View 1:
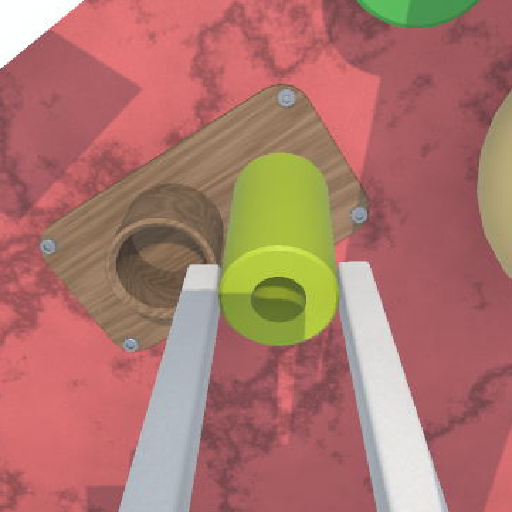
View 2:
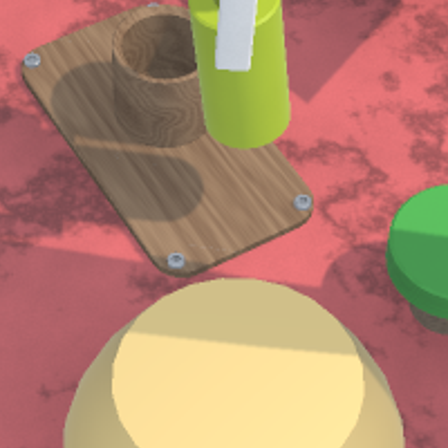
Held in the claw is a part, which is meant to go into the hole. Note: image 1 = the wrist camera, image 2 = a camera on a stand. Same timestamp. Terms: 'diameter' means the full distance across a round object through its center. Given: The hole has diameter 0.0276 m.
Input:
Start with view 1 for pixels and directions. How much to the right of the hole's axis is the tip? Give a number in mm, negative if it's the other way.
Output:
30.0
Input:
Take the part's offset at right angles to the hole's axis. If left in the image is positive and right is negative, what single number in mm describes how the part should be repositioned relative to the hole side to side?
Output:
+30.0 mm
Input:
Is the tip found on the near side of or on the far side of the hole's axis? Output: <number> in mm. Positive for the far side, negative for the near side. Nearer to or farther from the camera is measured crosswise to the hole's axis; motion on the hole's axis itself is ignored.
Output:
-32.9
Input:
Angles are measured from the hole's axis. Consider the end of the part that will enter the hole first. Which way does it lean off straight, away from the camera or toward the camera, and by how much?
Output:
Toward the camera, 6°
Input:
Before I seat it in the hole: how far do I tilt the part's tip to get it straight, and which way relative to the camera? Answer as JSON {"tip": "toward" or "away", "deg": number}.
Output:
{"tip": "away", "deg": 6}
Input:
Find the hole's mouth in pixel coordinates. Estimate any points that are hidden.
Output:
(161, 270)
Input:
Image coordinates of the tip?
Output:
(281, 196)
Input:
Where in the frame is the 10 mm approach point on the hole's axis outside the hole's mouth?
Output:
(155, 285)
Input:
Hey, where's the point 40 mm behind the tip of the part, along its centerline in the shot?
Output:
(279, 275)
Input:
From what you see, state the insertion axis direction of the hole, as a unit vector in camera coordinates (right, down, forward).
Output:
[-0.01, -0.41, 0.91]
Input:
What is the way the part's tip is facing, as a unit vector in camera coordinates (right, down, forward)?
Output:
[0.01, -0.50, 0.86]
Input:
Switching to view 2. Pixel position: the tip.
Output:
(247, 116)
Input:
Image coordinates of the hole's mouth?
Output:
(164, 42)
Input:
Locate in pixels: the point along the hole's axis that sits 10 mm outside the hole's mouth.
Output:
(164, 20)
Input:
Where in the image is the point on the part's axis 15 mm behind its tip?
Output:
(243, 81)
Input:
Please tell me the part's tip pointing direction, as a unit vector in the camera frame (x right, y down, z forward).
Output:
[0.07, 0.56, 0.83]
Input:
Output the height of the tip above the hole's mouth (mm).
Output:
7.6 mm
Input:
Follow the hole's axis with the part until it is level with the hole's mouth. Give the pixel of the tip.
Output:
(246, 132)
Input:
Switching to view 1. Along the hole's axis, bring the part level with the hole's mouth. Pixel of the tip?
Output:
(280, 187)
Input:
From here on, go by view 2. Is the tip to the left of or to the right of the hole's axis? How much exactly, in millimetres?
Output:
Right, 26.0 mm
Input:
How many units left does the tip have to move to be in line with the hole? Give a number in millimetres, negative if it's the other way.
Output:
26.0
